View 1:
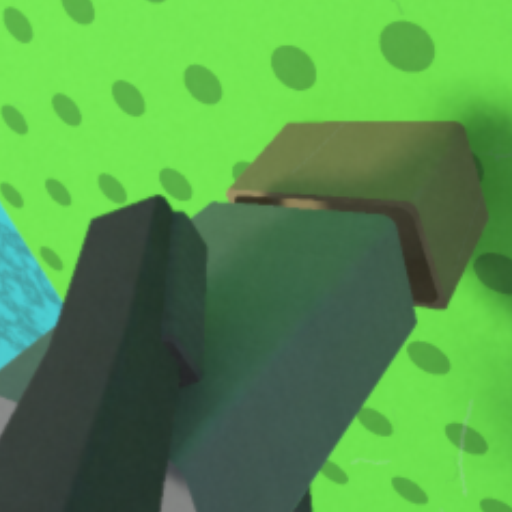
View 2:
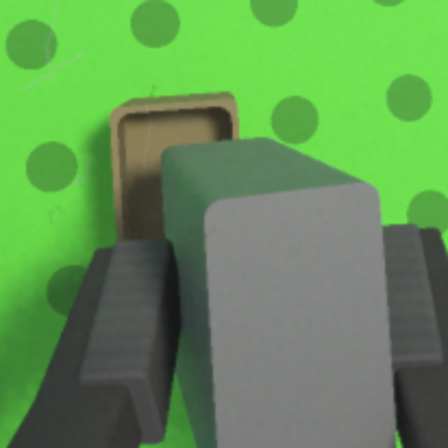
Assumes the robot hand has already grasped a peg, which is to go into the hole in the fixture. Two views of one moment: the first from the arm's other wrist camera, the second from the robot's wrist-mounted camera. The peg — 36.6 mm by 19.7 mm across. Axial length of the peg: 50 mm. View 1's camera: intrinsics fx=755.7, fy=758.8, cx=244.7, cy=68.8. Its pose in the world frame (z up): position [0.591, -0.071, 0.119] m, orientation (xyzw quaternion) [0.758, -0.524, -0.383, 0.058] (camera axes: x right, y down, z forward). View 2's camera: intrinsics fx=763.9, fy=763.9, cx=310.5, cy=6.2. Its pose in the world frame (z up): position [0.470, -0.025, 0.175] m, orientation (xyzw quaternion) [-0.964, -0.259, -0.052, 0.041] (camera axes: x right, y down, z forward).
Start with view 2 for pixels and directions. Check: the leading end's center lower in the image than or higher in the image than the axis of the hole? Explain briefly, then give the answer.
Leading end at [225, 249], hole at [180, 212]
Gap along the axis ≈ 12.4 mm
Pushed straight in, it lands at [224, 232]
Its miss has a component of 20.9 px down in the image
Scale that way ≈ 5.49 px/mm
Offset = 20.9 / 5.49 = 3.8 mm
So: Lower

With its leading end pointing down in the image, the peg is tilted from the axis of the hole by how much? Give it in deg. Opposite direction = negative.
+1

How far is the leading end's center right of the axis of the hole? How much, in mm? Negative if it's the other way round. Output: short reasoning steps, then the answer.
Leading end at [225, 249], hole at [180, 212]
Gap along the axis ≈ 12.4 mm
Pushed straight in, it lands at [224, 232]
Its miss has a component of 44.2 px right
Scale that way ≈ 5.47 px/mm
Offset = 44.2 / 5.47 = 8.1 mm
So: +8.1

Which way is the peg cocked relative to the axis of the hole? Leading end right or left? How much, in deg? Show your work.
Leading end at [225, 249]
30 mm back along its center line: [264, 305]
If it were straight, that would be at [227, 310]
The difference has a component of 37.0 px right
At about 7.67 px/mm, that's 37.0 / 7.67 = 4.8 mm
Its rear end leans asin(4.8 / 30) = 9° that way, so its leading end points left
So: 9° left

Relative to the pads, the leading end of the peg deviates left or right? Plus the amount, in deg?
17° left

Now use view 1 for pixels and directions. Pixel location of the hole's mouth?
[329, 246]

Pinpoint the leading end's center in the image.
[305, 261]

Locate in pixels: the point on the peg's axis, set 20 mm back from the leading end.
[234, 334]

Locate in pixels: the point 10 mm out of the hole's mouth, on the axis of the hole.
[304, 284]

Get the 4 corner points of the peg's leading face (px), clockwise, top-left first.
[205, 200], [393, 215], [419, 331], [233, 297]

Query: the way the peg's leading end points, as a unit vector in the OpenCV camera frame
[0.57, -0.34, 0.75]

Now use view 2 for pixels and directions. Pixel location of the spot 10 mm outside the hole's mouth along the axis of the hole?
[177, 225]

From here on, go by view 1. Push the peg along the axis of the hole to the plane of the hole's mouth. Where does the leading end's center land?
[337, 214]
